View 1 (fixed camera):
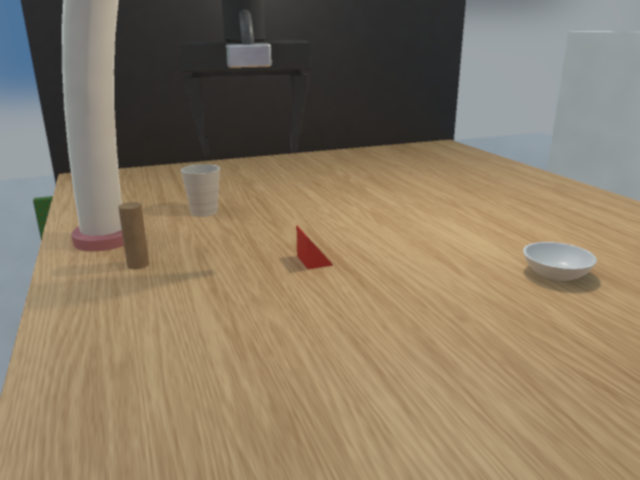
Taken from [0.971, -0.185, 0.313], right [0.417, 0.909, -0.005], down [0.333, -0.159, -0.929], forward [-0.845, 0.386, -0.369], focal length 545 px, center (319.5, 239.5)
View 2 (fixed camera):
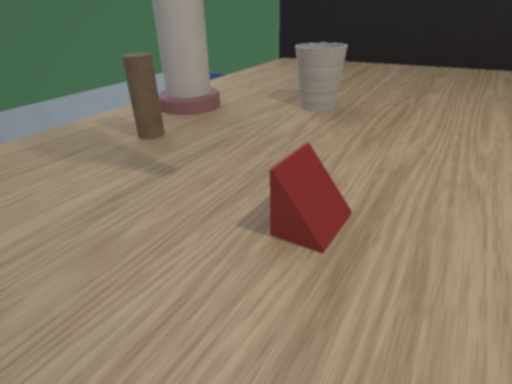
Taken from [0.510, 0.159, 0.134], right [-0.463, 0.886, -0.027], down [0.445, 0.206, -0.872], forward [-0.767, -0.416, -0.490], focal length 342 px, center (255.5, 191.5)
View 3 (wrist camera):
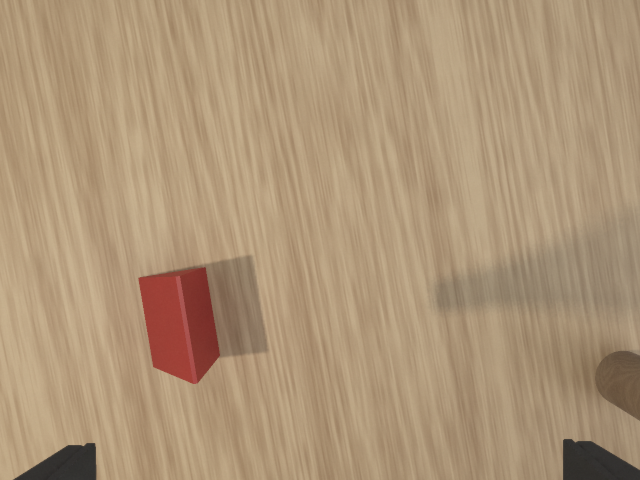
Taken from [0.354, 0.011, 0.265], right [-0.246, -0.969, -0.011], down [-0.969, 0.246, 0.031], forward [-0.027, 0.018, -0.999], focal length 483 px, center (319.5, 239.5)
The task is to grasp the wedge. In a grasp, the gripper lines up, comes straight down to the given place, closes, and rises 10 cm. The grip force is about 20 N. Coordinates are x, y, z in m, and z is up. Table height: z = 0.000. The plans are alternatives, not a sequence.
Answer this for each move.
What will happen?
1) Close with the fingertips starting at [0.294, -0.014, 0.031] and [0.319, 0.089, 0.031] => A finger hits the wedge on the way in.
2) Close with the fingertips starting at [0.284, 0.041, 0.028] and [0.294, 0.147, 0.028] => The fingers miss it, and close on air.
